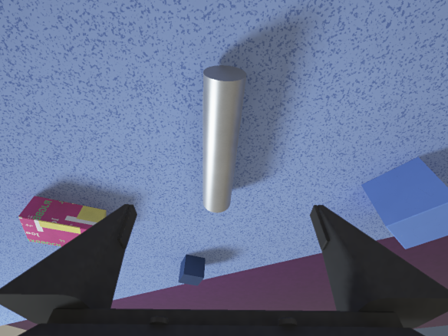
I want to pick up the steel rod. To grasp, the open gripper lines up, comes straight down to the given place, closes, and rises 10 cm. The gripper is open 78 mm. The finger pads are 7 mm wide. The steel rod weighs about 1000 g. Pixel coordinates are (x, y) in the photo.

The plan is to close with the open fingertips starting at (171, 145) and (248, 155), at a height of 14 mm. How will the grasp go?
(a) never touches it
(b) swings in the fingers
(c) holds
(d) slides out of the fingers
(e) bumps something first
c
